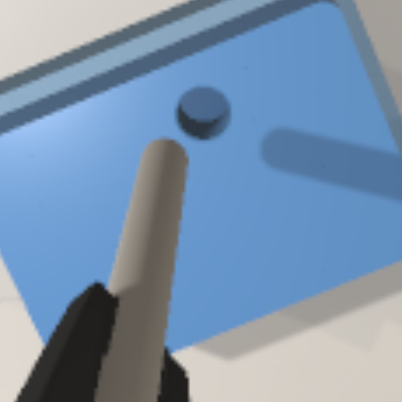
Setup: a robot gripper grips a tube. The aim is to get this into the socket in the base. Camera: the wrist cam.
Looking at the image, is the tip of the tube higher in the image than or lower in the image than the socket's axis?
Lower

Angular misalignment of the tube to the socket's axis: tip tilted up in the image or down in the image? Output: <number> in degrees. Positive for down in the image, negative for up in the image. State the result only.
0

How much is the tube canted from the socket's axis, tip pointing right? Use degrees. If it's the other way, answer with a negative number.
1

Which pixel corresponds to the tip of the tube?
(164, 161)

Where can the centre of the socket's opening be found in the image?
(204, 114)

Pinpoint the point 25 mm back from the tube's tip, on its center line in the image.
(156, 201)

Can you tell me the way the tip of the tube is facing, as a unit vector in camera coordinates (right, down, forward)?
[0.00, -0.20, 0.98]

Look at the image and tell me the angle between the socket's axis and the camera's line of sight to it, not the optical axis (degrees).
14°

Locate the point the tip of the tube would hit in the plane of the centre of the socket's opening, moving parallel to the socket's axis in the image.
(168, 123)

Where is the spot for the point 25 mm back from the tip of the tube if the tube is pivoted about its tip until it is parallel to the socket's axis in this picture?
(160, 200)
